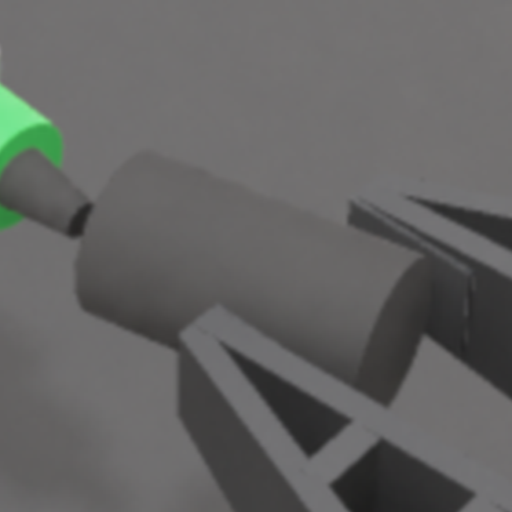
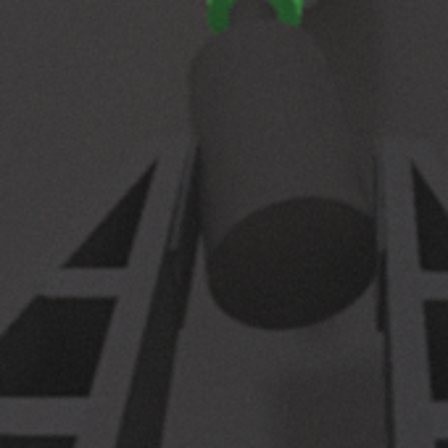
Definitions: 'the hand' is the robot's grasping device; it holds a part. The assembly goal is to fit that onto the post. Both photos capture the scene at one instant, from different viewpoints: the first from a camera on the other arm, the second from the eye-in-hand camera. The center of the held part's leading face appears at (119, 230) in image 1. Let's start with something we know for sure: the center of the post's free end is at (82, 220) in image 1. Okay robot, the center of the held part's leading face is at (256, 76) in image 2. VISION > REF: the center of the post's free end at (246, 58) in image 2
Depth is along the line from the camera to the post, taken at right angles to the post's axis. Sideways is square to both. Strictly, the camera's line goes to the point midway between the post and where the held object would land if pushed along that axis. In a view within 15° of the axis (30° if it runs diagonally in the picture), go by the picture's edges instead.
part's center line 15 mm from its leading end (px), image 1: (257, 287)
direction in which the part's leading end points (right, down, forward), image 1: [-0.86, -0.30, 0.42]
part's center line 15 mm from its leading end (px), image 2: (274, 162)
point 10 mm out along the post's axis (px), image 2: (238, 113)
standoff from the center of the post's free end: 3 mm
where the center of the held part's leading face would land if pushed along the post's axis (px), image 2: (259, 58)
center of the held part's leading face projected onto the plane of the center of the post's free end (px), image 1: (93, 212)
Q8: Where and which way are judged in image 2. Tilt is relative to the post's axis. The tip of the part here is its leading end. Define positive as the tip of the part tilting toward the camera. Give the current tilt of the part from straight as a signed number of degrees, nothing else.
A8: -4
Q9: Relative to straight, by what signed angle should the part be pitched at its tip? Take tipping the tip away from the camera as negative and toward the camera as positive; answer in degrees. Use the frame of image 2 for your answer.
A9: +4°
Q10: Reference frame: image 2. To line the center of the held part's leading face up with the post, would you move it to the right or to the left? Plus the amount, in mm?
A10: 2 mm left
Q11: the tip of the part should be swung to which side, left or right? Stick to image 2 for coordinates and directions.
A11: right
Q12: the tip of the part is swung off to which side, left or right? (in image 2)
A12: left
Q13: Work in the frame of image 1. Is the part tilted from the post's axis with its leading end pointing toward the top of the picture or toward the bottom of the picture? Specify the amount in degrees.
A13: 11° down
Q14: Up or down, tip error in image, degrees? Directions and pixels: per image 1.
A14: Down 11°
